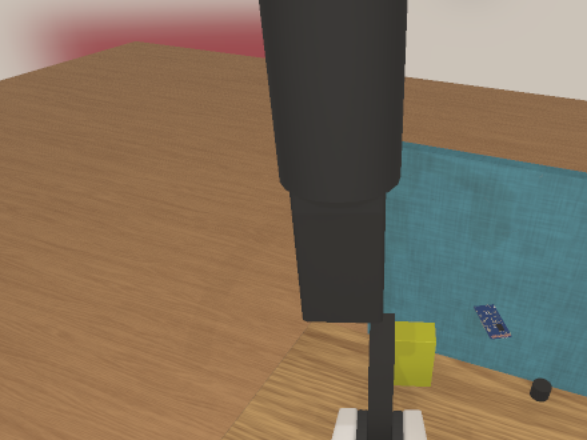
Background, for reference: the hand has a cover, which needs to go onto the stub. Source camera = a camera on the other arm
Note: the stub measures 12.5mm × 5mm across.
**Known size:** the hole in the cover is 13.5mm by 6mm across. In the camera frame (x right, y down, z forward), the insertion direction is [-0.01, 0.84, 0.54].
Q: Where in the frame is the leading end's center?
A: [346, 286]
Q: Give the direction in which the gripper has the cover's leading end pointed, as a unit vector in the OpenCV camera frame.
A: [0.00, 0.79, 0.61]
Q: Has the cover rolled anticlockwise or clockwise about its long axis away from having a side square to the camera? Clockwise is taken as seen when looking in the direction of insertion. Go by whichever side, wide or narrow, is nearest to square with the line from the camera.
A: clockwise
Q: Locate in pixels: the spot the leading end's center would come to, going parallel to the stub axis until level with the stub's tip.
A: [347, 330]
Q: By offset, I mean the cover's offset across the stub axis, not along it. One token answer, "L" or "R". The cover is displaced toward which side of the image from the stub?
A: L
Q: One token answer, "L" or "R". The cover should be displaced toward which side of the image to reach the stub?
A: R
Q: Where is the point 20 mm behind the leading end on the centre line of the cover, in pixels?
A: [343, 189]
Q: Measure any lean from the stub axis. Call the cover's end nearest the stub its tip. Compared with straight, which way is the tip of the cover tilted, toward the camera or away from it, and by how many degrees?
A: Away from the camera, 5.3°
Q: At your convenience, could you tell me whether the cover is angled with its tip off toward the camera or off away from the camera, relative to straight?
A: Away
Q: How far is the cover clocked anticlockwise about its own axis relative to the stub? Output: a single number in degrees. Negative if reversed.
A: 0.0
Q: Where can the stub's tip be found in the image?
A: [382, 330]
